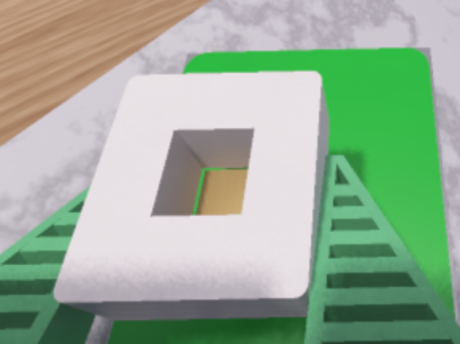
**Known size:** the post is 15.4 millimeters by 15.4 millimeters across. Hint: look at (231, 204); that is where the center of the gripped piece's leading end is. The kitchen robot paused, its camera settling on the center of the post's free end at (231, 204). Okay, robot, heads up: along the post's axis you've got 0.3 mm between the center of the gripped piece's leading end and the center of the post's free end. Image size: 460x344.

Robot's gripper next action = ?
It's lined up and straight, so push it straight on.
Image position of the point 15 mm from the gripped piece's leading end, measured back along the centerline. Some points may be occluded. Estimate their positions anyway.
(213, 180)
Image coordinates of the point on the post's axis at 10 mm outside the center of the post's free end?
(220, 188)
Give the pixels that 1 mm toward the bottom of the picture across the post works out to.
4.8
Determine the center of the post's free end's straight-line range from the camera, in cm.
12.5 cm
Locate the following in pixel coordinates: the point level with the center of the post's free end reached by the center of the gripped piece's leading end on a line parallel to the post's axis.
(231, 205)
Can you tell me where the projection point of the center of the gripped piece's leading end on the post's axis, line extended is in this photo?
(231, 203)
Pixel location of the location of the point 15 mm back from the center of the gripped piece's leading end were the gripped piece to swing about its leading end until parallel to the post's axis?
(213, 180)
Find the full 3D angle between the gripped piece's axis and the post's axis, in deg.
0
